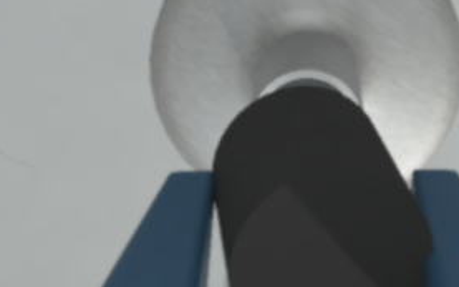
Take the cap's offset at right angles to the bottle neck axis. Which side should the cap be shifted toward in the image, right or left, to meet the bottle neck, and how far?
Right, 1.3 mm

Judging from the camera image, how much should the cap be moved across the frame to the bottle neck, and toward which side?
1.3 mm toward the right

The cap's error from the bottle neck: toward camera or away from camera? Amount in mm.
Toward camera, 3.4 mm.

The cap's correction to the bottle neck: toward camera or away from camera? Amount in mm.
Away from camera, 3.4 mm.

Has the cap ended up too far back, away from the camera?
No

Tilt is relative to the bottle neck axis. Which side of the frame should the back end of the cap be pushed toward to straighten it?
Left
